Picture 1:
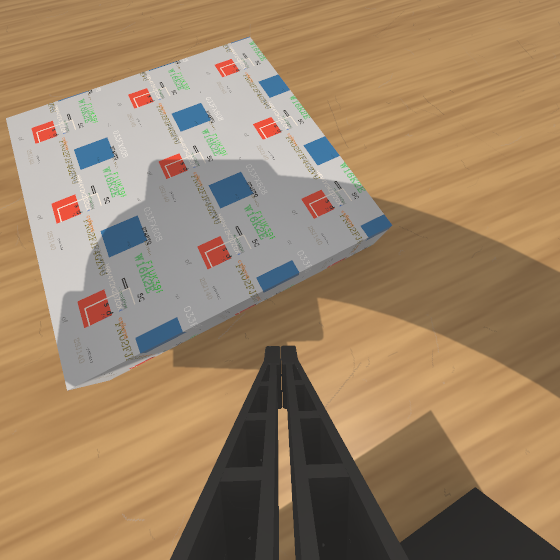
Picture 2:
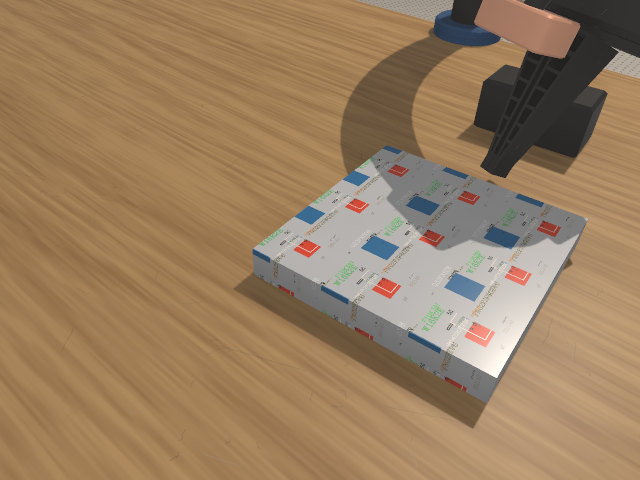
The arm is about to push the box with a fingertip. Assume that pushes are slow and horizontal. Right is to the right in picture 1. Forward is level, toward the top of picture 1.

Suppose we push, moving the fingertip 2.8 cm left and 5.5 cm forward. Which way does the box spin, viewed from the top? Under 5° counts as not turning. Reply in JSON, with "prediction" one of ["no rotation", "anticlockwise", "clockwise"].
{"prediction": "no rotation"}

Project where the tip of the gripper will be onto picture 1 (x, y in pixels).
[229, 256]

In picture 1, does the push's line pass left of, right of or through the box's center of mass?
Through it
